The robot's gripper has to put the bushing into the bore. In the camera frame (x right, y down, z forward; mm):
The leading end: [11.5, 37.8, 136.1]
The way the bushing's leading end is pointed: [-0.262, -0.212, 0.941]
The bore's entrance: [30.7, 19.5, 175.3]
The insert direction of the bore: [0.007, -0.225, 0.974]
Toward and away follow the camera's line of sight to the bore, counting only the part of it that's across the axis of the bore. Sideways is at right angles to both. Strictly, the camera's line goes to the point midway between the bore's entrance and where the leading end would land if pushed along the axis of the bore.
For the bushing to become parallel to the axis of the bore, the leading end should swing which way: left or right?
Right
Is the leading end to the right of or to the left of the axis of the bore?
Left
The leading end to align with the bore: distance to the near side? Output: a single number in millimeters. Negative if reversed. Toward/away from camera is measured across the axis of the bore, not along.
3
